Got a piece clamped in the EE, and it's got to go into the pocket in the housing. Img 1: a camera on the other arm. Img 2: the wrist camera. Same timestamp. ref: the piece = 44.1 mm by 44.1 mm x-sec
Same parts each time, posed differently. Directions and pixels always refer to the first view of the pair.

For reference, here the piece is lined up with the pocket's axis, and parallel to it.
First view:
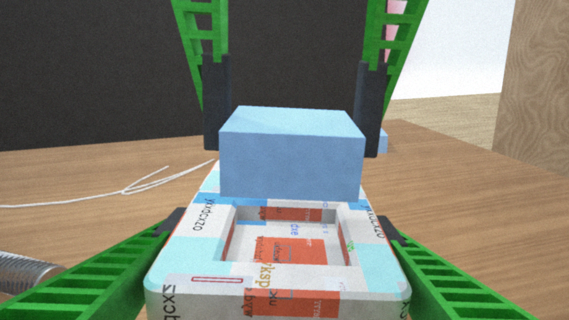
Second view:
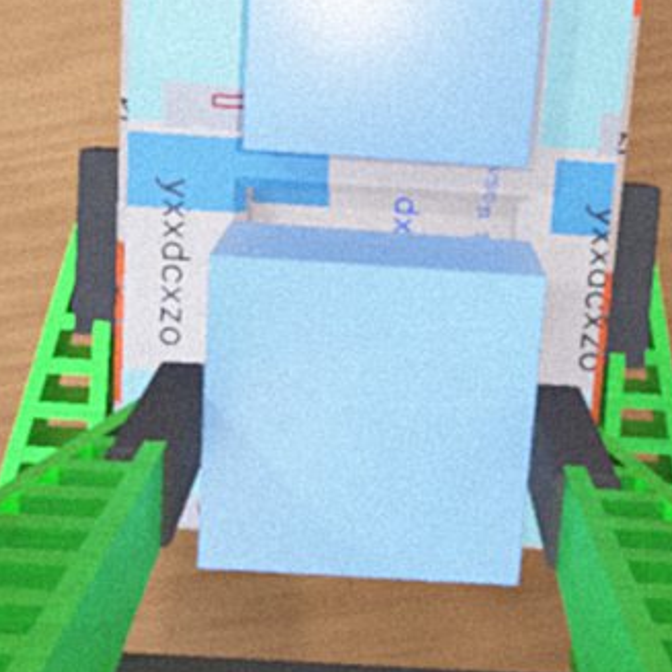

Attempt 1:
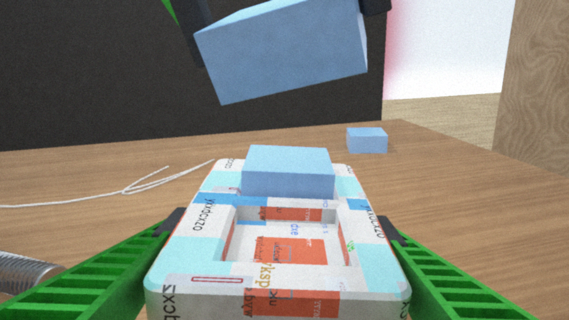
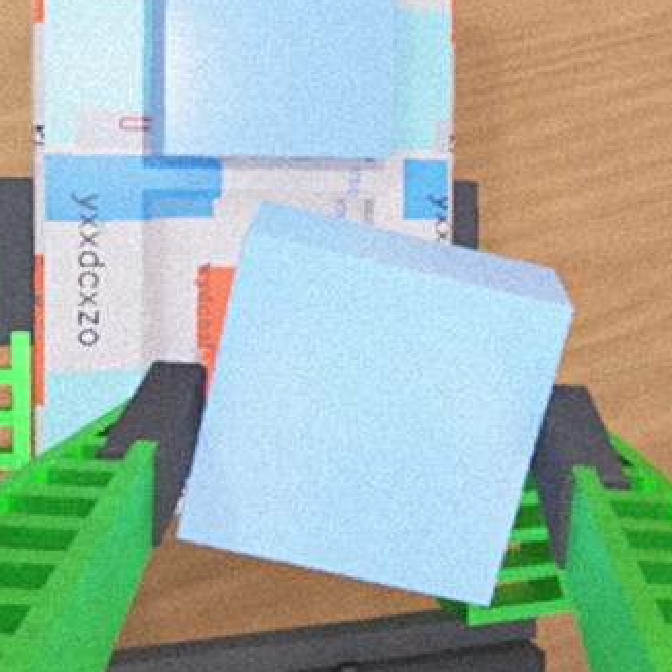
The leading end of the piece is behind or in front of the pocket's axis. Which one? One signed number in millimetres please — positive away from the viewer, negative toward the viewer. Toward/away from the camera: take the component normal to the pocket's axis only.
-1.0
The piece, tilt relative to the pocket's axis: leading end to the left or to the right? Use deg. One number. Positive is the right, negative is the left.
19
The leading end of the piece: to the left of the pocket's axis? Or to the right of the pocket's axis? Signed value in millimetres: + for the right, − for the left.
2.2
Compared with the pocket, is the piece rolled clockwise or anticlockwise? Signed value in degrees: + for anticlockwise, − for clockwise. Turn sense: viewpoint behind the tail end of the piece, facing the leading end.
-11
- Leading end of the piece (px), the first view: (301, 68)
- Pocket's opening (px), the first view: (286, 227)
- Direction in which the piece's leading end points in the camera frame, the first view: [0.28, 0.84, 0.46]

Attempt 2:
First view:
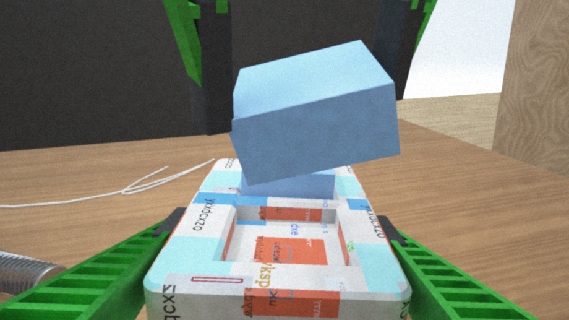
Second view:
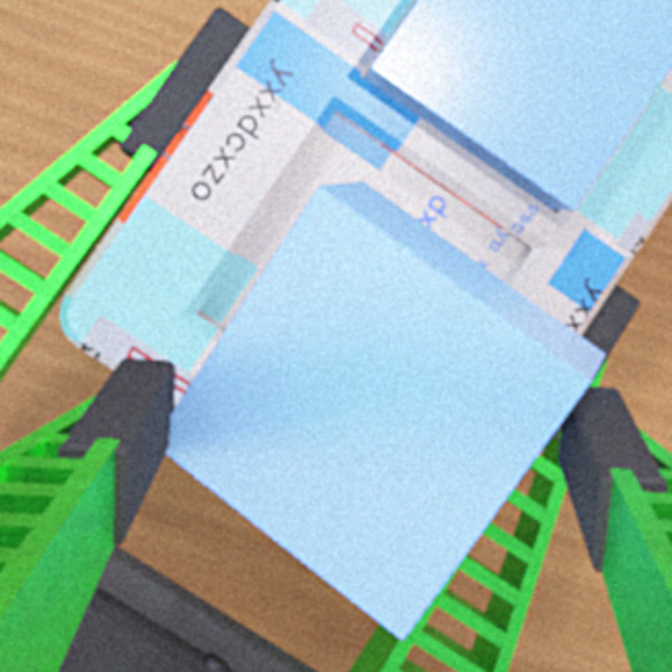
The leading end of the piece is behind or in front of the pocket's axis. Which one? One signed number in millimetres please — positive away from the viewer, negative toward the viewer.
-8.7
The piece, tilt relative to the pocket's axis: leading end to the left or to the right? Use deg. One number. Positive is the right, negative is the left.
15
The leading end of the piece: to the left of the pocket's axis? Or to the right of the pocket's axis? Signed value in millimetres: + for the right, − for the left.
8.6
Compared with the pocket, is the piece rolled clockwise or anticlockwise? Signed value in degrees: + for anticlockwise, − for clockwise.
0
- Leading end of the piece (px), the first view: (316, 135)
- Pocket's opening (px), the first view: (286, 227)
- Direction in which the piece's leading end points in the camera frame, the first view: [0.23, 0.82, 0.53]
